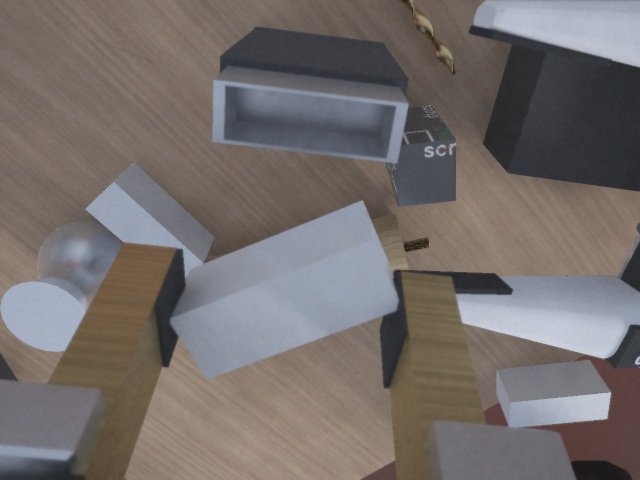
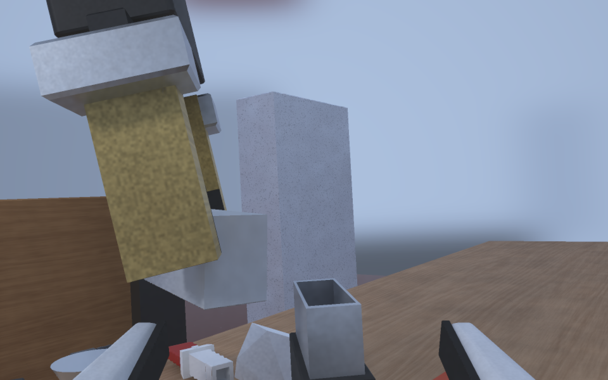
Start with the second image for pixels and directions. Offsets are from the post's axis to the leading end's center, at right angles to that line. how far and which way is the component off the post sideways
40.5 mm left
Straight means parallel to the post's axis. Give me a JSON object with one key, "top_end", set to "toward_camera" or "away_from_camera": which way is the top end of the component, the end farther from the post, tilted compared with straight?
{"top_end": "toward_camera"}
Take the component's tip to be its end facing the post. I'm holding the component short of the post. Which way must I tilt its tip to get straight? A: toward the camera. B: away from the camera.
A
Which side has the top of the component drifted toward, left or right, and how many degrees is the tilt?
Right, 3°
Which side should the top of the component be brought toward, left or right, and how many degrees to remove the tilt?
Left, 3°
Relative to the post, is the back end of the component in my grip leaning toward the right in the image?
Yes
